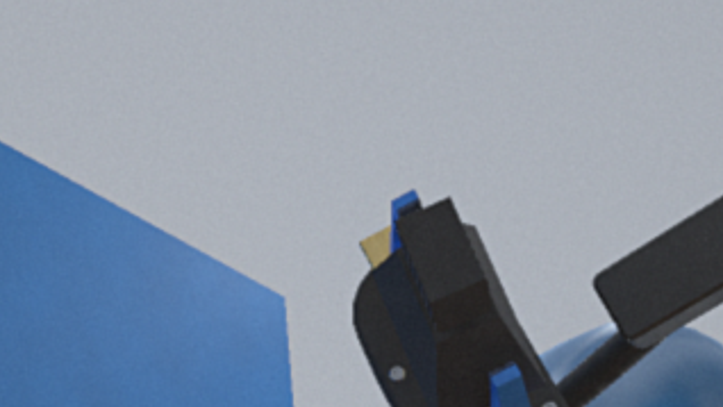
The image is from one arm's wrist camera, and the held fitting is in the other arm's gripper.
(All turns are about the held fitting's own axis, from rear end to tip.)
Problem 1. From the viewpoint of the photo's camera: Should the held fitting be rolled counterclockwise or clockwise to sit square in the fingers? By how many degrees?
Counterclockwise, 5 degrees

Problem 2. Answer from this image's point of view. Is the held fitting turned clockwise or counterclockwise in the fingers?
Clockwise

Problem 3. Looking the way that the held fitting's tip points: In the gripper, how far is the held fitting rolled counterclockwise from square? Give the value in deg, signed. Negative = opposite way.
+5

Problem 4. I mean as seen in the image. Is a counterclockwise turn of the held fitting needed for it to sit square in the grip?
Yes
